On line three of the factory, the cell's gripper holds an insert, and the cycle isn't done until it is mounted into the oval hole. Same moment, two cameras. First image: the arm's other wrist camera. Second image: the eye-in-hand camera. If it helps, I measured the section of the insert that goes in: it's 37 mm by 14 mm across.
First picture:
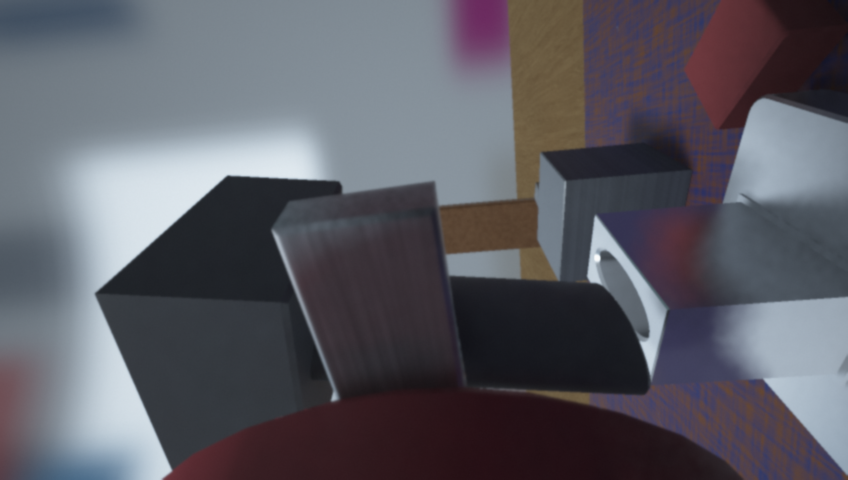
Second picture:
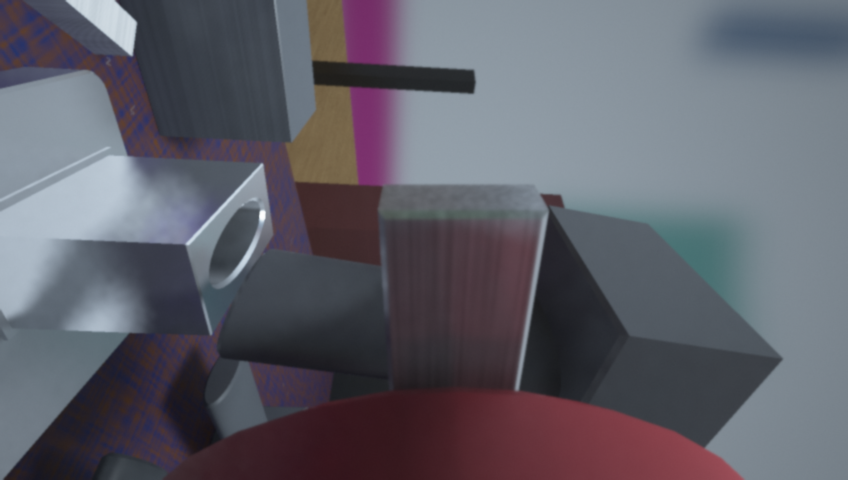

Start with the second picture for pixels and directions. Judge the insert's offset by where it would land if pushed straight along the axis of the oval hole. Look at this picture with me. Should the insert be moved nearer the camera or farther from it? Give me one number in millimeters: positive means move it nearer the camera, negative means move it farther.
-15 mm
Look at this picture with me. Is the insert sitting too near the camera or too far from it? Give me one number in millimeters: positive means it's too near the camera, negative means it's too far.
+15 mm
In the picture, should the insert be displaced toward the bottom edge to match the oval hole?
No
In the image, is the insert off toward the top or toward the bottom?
Bottom
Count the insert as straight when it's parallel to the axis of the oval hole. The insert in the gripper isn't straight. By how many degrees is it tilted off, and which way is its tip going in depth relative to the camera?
5°, tip toward the camera
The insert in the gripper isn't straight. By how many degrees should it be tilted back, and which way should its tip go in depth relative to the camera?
5°, tip away from the camera
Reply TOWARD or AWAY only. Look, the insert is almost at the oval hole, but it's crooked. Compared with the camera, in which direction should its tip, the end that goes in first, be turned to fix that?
AWAY
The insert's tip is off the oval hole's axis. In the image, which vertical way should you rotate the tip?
Down
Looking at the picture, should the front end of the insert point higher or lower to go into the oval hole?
lower
